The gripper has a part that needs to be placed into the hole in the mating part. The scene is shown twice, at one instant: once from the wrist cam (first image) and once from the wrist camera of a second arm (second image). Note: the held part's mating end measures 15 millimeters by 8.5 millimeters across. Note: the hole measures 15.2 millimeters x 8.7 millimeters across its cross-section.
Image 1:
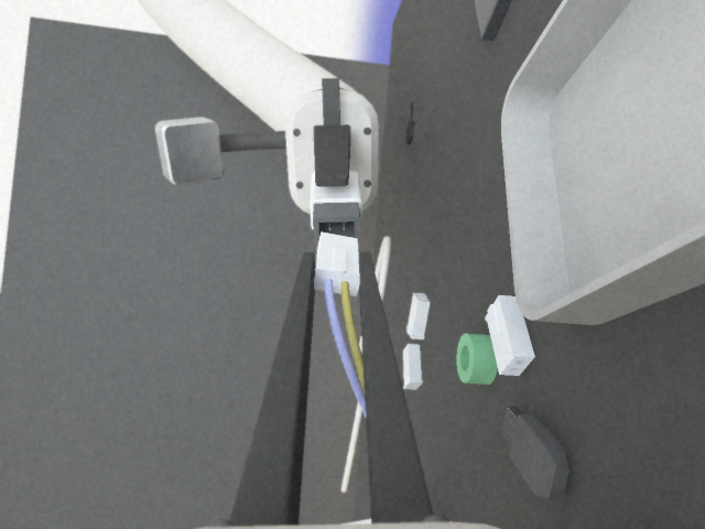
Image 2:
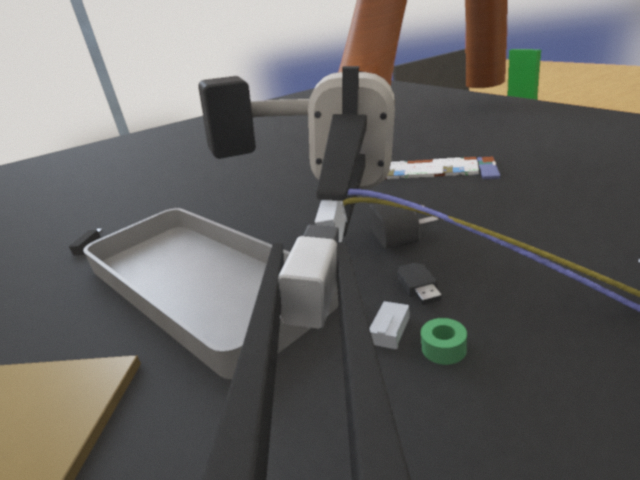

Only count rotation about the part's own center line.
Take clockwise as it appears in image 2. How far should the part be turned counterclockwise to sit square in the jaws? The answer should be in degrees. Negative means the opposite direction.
-12.7
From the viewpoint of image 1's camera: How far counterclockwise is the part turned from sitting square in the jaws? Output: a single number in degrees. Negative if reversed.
-12.7
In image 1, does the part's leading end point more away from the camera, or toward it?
away
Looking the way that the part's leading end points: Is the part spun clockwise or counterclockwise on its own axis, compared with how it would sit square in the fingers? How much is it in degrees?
12.7 deg clockwise
